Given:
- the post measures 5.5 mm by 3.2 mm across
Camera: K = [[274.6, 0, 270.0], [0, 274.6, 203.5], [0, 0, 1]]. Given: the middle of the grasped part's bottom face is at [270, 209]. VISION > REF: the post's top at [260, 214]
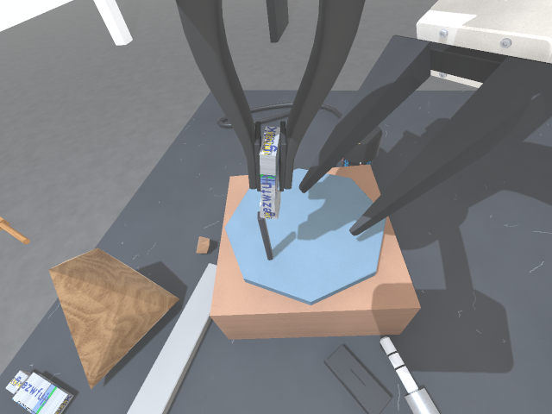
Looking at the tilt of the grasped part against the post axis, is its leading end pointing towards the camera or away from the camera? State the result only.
Away
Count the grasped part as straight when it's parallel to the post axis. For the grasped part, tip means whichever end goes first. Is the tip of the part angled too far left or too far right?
Too far left
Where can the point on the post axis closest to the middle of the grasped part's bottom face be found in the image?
[259, 210]
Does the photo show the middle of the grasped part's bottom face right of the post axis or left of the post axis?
Right
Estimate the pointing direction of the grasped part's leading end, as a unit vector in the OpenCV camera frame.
[0.00, 0.61, 0.80]
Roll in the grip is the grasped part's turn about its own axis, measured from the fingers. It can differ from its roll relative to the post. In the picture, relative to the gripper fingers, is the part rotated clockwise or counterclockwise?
It's rotated clockwise.
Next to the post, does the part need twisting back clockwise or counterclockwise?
counterclockwise
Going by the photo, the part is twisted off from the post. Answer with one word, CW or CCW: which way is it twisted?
CW
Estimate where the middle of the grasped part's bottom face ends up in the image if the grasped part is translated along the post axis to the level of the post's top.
[271, 213]
